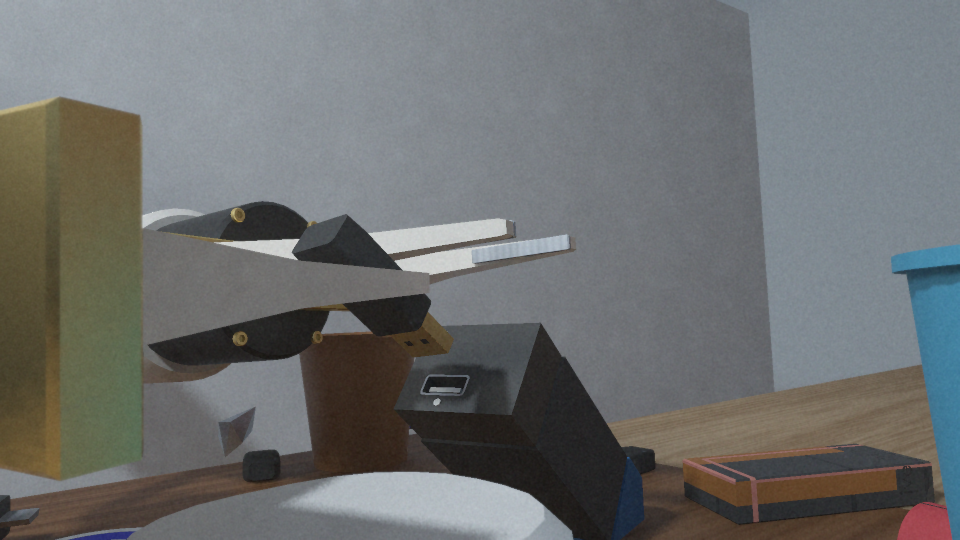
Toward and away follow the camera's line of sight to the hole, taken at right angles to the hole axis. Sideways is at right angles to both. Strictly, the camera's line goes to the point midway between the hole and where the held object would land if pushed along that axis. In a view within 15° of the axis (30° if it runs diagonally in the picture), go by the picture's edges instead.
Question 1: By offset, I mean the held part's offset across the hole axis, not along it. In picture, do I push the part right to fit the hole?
No

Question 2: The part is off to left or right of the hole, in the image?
Right

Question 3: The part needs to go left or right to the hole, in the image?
Left

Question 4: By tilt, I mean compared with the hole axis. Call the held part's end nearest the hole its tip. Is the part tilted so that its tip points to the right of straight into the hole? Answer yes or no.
yes

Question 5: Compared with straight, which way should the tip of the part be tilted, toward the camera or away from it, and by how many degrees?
Away from the camera, 6°

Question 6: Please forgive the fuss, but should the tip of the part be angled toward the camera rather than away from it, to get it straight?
No

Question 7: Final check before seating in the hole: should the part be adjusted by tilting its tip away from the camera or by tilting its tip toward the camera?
It should be adjusted by tilting its tip 6° away from the camera.
